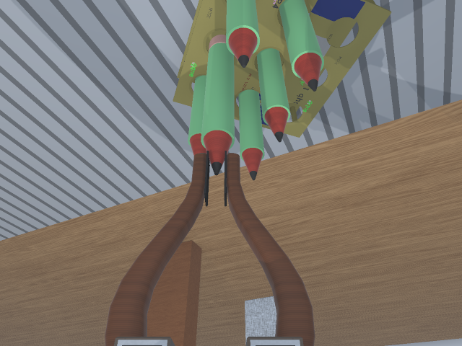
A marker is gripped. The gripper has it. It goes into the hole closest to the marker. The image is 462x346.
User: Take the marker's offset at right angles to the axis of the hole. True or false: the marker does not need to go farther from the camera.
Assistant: False
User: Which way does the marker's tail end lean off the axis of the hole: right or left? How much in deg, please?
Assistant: 0°
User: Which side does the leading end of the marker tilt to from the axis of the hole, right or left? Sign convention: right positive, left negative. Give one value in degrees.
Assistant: 0
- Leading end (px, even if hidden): (221, 45)
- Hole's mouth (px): (220, 45)
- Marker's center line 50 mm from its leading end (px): (219, 89)
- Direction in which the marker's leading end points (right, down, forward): [0.00, -0.77, 0.64]
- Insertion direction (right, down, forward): [0.00, -0.77, 0.64]
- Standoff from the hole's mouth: 4 mm
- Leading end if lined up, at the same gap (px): (220, 48)
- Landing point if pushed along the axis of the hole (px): (221, 42)
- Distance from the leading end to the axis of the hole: 2 mm
